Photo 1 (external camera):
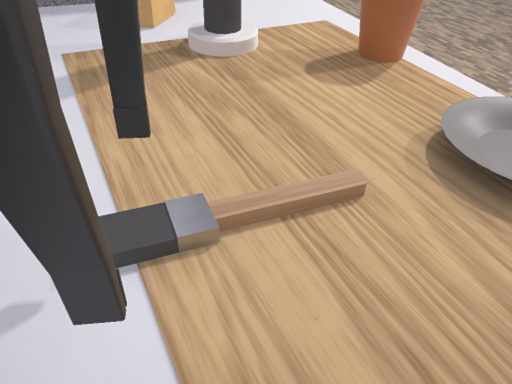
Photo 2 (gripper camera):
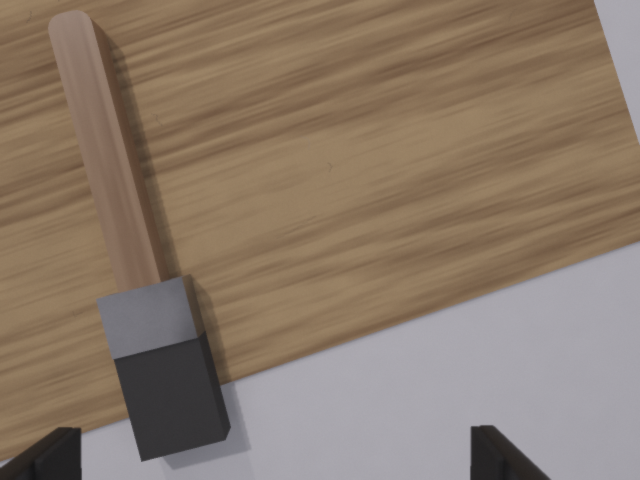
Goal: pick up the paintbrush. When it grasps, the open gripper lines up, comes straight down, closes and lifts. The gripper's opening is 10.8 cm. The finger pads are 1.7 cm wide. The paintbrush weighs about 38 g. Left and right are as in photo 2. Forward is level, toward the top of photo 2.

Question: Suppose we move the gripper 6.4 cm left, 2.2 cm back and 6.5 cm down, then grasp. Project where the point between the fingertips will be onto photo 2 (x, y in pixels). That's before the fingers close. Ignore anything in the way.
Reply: (140, 426)

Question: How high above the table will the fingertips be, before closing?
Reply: 0.7 cm

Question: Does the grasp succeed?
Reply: Yes

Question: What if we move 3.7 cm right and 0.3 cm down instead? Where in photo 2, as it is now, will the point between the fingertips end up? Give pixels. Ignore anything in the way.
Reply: (408, 449)

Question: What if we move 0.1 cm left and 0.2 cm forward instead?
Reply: (275, 448)

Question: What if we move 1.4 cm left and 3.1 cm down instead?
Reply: (244, 409)

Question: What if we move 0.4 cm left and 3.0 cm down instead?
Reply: (273, 410)

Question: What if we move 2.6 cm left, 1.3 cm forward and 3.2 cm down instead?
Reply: (211, 372)

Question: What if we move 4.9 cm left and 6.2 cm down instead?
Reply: (173, 378)
